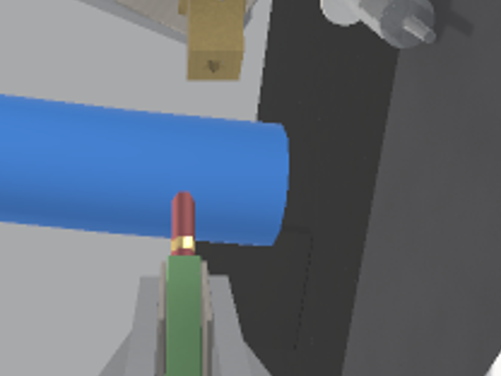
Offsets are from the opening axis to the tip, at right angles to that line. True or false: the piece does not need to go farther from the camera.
True
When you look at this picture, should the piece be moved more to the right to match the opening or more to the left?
right
